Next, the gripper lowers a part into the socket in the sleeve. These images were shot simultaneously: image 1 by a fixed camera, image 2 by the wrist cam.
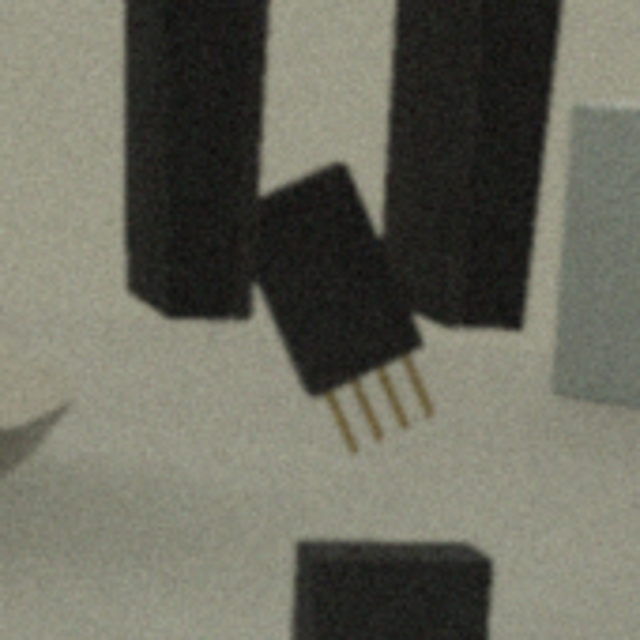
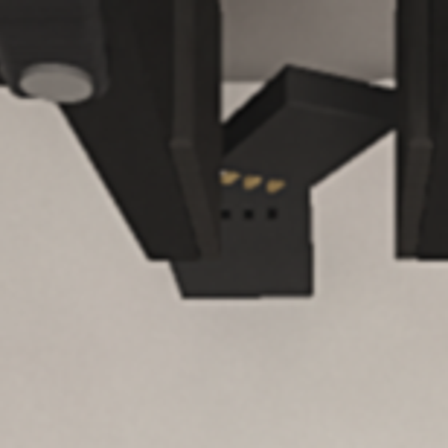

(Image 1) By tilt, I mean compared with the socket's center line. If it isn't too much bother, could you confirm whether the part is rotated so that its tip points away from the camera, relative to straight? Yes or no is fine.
Yes
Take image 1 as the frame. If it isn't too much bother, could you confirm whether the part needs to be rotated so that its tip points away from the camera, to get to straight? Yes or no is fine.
No
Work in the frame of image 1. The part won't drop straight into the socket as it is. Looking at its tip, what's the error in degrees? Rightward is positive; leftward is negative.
+26°
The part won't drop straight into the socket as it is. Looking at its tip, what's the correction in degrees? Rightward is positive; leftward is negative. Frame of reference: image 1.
-26°
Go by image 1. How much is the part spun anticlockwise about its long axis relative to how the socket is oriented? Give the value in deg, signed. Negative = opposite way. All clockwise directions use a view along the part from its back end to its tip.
-1
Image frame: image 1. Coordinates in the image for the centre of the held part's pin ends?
(393,434)
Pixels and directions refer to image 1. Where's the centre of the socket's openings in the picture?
(394,550)
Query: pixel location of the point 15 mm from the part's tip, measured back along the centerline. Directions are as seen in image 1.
(327,282)
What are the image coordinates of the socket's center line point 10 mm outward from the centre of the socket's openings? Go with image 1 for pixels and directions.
(401,440)
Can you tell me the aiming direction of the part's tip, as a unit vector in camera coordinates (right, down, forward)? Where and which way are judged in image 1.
[0.41, 0.89, 0.20]
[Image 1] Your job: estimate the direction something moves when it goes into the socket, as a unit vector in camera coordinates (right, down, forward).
[-0.05, 0.99, 0.15]
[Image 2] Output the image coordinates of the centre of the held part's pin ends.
(236,181)
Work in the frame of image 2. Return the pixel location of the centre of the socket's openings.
(237,213)
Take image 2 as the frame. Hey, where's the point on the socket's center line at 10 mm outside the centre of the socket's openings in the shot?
(230,179)
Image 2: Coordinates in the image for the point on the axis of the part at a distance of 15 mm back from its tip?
(299,131)
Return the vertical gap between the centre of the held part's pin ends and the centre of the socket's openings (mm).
10.5
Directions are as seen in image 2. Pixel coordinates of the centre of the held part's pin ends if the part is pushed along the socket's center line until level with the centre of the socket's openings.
(243,217)
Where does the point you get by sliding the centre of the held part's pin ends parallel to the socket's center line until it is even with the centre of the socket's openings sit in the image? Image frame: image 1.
(386,549)
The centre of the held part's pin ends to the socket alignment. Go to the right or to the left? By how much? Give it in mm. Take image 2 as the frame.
0.6 mm left
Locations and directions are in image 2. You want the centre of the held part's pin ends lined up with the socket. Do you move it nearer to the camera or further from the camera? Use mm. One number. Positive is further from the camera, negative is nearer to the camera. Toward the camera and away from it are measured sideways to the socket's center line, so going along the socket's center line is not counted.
0.6
